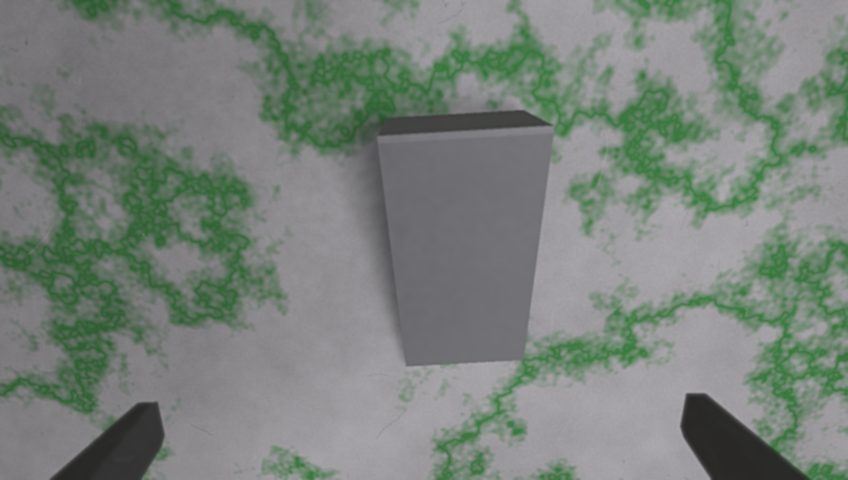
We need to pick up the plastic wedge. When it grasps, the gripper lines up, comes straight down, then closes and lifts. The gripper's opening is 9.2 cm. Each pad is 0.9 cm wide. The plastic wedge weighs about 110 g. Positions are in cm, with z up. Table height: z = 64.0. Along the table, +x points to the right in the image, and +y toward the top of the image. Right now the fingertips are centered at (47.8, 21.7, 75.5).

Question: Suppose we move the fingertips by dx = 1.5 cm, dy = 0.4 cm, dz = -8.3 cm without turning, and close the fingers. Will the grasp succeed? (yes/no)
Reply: no

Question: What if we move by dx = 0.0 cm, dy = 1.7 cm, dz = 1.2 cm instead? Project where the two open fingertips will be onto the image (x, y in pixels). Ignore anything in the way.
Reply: (102, 374) and (742, 364)

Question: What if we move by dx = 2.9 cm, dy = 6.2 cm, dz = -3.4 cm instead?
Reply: (337, 45) and (798, 40)
